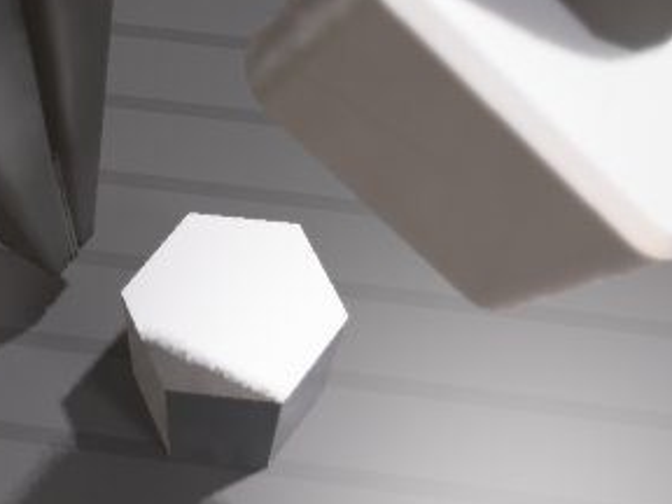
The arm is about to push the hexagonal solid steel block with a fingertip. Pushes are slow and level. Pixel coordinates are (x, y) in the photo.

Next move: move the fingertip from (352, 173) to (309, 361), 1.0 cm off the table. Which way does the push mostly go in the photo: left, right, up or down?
down

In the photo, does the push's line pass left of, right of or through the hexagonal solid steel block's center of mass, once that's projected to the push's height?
Right of it

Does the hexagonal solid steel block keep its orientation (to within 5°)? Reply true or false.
false
